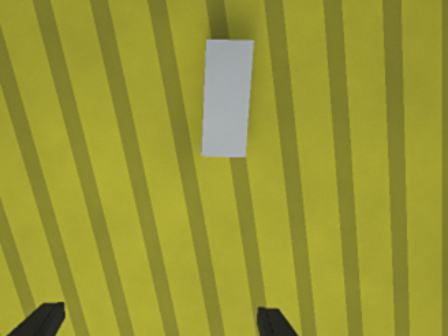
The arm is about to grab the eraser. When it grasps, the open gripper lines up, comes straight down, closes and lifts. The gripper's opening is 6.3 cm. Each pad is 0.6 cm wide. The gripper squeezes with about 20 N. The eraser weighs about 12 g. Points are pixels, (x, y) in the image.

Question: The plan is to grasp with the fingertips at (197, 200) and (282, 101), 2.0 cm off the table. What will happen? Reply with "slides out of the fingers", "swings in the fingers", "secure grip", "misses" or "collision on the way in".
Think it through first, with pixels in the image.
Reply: Way in: clear.
Between the pads: nothing. They close 0.8 cm short of it.
Answer: misses
